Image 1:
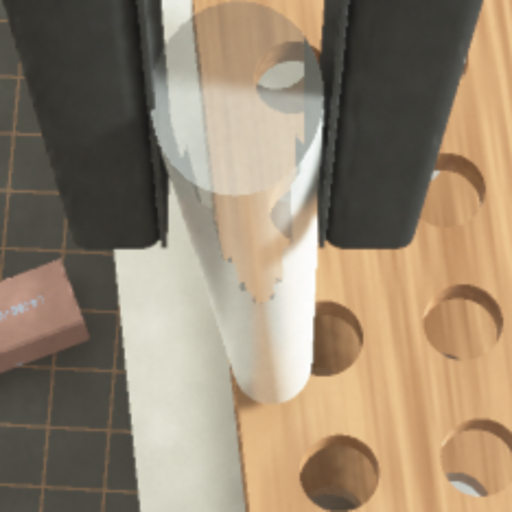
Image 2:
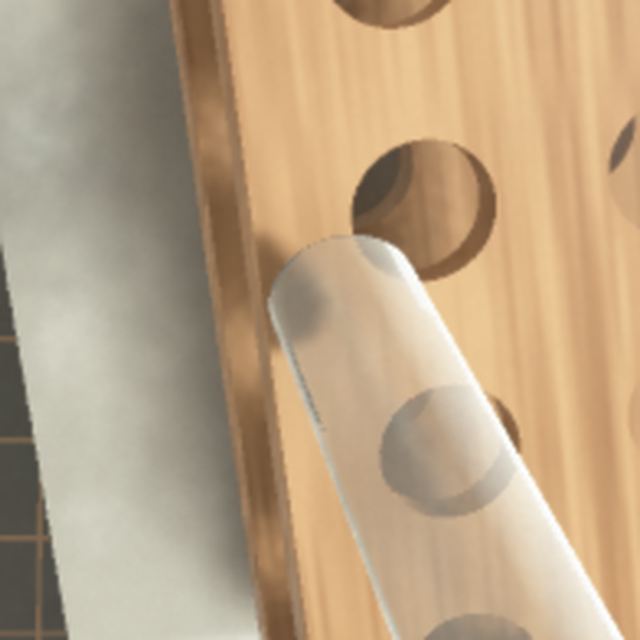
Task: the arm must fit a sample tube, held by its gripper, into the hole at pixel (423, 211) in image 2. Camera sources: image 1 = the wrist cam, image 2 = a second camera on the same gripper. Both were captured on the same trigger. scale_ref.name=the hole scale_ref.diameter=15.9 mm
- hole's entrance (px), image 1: [323, 338]
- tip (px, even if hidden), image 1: [272, 363]
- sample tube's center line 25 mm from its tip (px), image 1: [267, 332]
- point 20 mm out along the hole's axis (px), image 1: [329, 279]
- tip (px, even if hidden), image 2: [339, 292]
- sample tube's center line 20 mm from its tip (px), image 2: [391, 402]
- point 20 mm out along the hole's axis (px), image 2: [495, 254]
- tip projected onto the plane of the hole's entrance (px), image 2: [329, 283]
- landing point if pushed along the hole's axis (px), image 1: [271, 374]
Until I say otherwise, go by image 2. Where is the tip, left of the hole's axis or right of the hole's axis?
left
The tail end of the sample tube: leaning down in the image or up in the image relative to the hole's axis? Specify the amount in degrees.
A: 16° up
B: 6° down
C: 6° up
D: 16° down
D
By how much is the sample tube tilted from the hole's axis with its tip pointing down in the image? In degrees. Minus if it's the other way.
-16
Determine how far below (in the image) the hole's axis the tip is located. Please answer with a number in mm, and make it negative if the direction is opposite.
8
